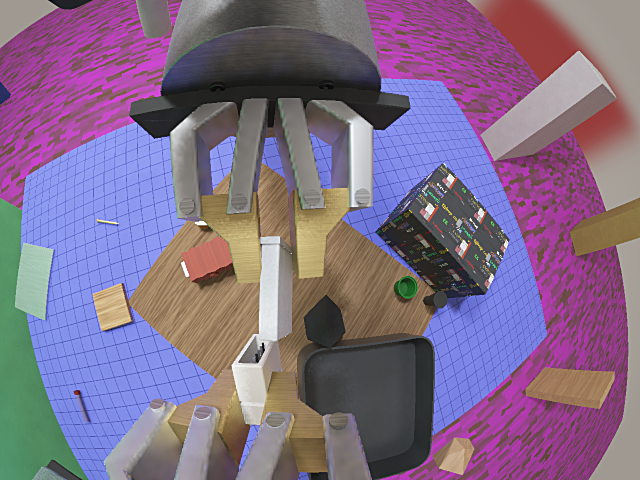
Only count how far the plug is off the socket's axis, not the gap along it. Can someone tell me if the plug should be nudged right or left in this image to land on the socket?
It should be nudged left.
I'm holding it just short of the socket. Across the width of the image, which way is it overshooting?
To the right.
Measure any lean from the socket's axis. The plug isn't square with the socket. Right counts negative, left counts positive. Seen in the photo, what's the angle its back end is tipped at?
-7.7°
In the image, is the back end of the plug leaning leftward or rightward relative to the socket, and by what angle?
Rightward, 7.7°
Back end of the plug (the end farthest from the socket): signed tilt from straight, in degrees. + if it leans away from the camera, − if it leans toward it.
13.7°
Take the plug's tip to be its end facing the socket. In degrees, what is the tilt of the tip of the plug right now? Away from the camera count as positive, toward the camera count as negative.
-13.7°
